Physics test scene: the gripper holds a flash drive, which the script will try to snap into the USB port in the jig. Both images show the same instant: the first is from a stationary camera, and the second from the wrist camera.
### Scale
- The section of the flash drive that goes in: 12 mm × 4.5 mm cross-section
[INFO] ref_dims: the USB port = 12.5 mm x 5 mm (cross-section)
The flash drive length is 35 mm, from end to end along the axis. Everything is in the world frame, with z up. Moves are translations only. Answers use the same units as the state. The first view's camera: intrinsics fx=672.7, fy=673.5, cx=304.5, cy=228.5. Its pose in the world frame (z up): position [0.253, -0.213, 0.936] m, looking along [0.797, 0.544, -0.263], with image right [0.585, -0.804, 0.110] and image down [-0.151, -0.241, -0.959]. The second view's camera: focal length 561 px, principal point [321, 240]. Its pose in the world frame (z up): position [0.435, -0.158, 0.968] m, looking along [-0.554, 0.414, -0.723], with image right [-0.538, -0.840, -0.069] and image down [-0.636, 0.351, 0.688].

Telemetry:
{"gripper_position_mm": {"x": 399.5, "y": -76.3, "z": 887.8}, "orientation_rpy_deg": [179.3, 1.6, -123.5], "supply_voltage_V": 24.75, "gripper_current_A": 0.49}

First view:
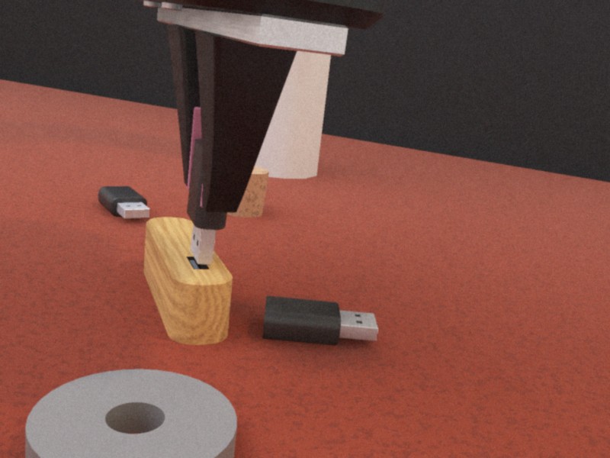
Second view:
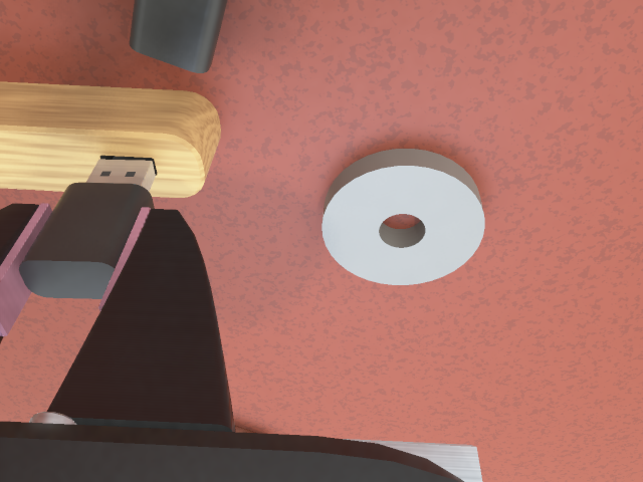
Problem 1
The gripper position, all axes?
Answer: {"x": 399.5, "y": -76.3, "z": 887.8}
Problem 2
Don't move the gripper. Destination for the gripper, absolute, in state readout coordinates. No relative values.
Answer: {"x": 399.5, "y": -76.3, "z": 887.8}
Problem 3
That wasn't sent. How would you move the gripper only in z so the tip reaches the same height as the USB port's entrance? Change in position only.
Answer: {"x": 0.0, "y": 0.0, "z": -1.9}
